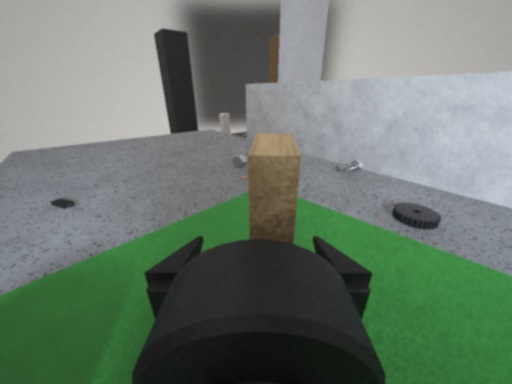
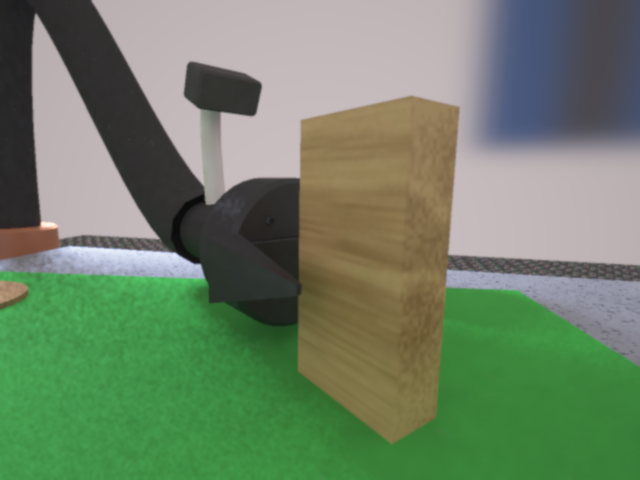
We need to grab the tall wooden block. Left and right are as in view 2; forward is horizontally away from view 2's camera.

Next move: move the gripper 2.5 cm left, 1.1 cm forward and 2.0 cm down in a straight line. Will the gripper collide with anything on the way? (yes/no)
yes
